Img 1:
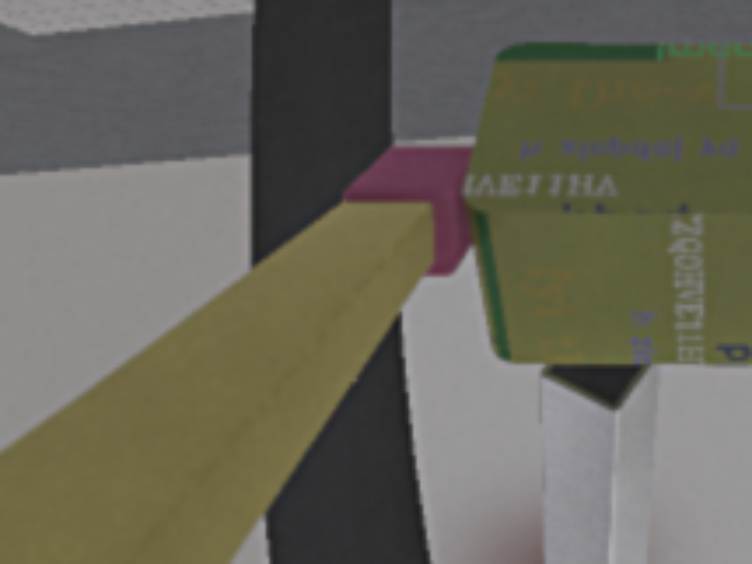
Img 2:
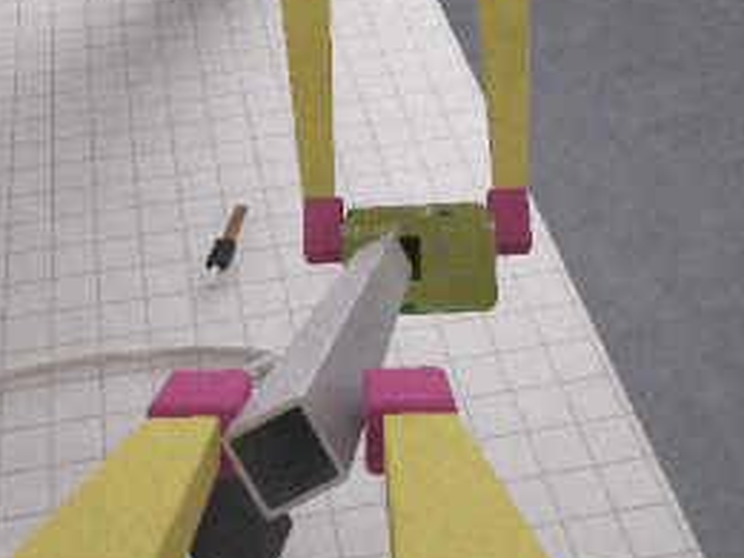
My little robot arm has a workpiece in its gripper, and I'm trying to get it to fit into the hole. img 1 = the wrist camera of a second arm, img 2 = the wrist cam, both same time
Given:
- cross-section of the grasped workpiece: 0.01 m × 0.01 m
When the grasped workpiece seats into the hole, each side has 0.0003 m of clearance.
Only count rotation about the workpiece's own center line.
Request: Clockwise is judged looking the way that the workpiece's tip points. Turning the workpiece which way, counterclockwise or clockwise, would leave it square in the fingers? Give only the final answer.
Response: Clockwise
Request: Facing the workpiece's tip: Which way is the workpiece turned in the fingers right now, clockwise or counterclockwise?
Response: Clockwise
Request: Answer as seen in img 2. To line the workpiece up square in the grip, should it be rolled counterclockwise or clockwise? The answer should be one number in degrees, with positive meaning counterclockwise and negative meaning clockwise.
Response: -28.9
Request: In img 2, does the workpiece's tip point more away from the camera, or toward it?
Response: Away
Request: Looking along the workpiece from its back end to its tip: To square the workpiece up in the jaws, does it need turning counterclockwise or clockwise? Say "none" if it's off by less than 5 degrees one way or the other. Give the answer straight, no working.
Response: Clockwise
